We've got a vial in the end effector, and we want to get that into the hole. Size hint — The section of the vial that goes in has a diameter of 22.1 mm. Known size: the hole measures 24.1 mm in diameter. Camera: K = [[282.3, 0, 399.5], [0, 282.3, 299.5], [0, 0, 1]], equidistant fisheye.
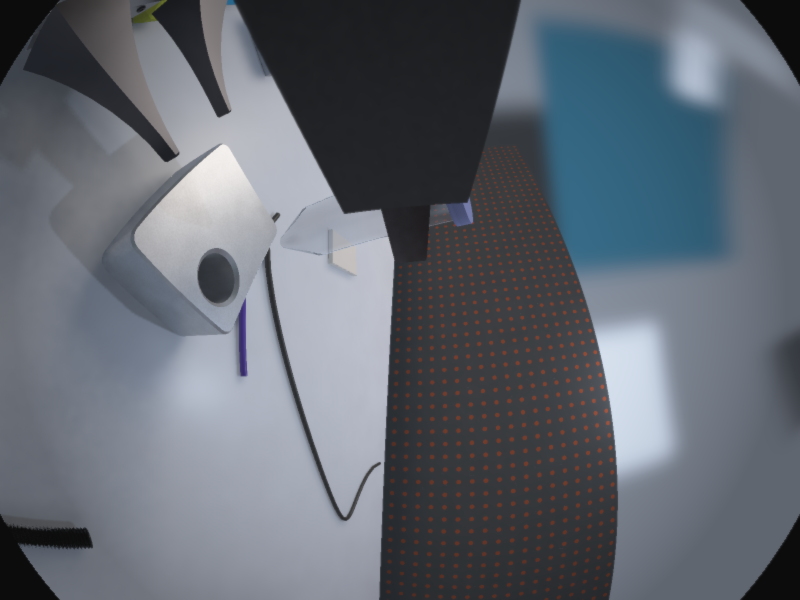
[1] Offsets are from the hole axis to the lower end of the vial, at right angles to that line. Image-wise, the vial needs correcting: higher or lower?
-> Lower

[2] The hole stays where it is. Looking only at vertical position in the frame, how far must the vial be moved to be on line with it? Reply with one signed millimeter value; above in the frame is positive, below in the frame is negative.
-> -8 mm

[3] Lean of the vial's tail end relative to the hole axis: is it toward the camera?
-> yes

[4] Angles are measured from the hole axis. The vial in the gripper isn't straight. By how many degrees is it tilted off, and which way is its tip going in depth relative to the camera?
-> 9.2°, tip away from the camera

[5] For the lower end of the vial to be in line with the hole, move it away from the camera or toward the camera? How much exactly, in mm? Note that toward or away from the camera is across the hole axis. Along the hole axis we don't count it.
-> toward, 17 mm

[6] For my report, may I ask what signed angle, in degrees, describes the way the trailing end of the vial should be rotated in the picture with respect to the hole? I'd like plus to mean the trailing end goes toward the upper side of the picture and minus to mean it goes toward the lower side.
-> -5.3°

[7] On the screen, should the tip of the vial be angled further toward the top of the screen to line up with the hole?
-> Yes
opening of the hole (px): [219, 277]
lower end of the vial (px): [284, 242]
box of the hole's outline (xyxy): [200, 252, 236, 302]
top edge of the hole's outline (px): [214, 252]
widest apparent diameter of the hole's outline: 51 px
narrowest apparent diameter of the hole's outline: 36 px
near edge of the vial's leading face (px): [280, 243]
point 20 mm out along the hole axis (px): [248, 270]
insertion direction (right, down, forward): [-0.97, 0.10, 0.23]
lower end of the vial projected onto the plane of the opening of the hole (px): [239, 254]
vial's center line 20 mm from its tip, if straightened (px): [321, 233]
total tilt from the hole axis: 10.6 degrees
